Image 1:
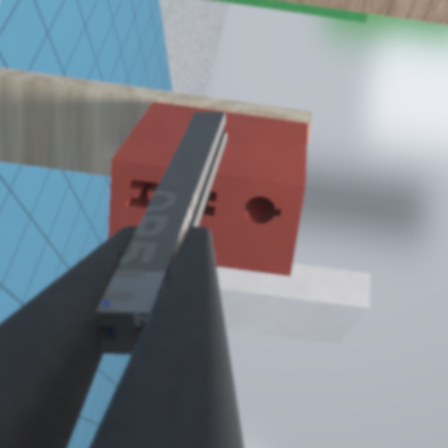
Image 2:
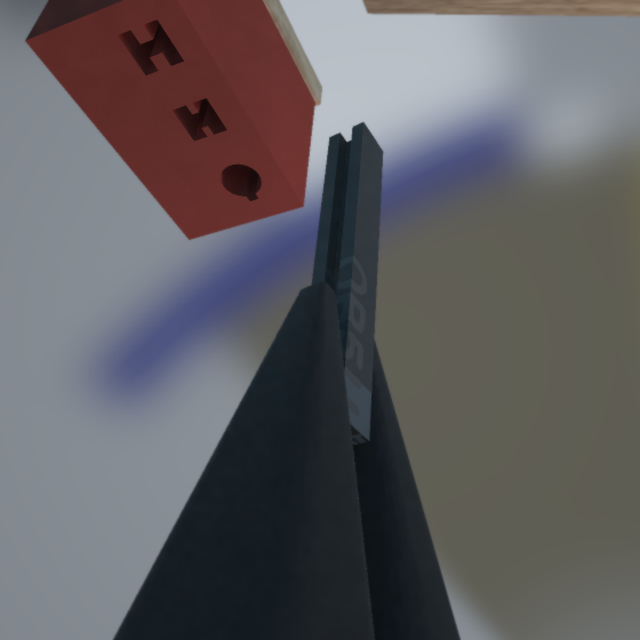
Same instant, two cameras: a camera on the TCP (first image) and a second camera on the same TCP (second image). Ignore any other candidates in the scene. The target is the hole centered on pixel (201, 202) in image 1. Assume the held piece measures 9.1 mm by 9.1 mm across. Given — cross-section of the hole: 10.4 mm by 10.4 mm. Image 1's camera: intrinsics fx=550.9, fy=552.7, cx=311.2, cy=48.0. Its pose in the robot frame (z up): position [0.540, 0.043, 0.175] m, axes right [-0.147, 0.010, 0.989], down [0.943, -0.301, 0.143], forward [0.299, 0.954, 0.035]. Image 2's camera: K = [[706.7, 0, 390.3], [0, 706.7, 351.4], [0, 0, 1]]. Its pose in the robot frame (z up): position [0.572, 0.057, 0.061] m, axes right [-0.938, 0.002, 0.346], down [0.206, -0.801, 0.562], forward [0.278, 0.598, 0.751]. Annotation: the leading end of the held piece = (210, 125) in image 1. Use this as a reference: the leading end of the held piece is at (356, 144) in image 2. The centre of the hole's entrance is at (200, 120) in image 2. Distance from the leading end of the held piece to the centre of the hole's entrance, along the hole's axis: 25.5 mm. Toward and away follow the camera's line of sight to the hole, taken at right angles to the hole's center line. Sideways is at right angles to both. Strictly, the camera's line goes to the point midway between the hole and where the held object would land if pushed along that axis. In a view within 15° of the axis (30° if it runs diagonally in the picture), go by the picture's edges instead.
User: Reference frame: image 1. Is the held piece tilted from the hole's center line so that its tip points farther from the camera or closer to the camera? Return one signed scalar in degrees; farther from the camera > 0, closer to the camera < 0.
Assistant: -1

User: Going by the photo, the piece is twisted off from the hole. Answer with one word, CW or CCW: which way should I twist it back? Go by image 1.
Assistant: CW

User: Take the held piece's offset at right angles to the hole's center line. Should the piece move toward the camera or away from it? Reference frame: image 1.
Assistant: away

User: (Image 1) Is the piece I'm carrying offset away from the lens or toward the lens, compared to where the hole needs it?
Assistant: It's offset toward the lens.
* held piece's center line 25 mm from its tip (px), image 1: (192, 170)
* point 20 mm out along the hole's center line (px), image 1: (189, 236)
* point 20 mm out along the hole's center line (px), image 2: (187, 168)
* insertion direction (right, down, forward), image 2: [0.00, -0.80, 0.60]
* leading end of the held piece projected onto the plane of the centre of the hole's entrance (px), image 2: (359, 81)
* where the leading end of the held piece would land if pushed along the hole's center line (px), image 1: (224, 93)
